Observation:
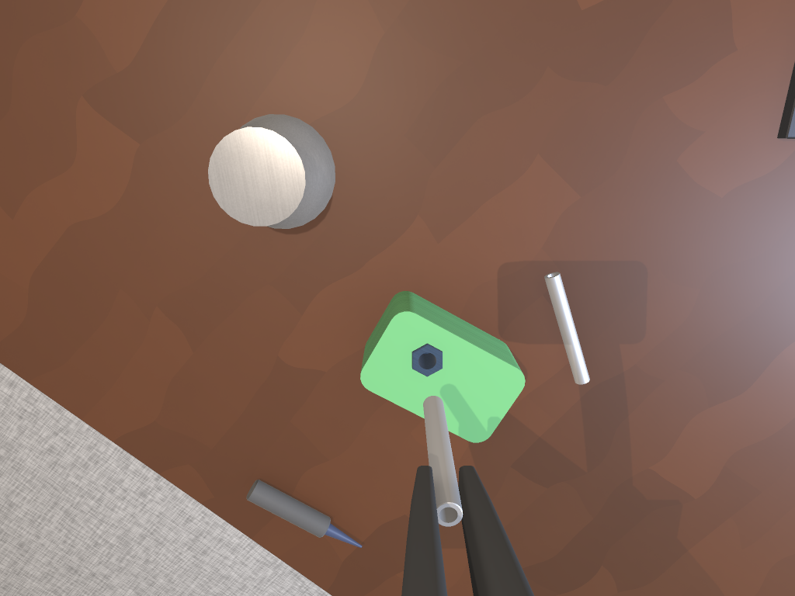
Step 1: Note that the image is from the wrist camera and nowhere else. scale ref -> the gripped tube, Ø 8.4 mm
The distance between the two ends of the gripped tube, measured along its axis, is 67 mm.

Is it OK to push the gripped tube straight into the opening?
Yes. It's lined up and straight, so guide it straight in.
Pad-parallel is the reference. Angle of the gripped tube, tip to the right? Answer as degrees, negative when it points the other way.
0
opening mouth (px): (427,361)
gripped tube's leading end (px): (433,404)
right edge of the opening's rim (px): (436,359)
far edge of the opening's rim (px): (428,369)
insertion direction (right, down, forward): [0.00, -0.28, 0.96]
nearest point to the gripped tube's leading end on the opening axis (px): (433,404)
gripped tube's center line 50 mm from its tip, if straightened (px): (443,478)
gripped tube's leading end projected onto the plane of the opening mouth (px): (427,361)
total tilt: 0 degrees
